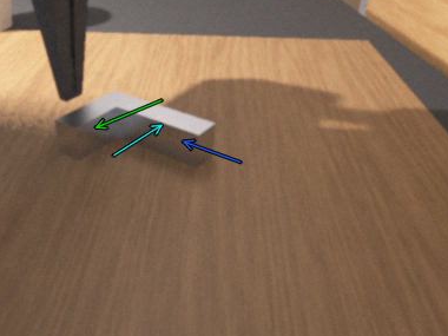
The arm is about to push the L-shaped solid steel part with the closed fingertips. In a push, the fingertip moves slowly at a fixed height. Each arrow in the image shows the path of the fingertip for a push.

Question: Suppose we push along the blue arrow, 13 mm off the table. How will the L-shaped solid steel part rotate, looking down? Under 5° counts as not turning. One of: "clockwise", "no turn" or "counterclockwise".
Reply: no turn
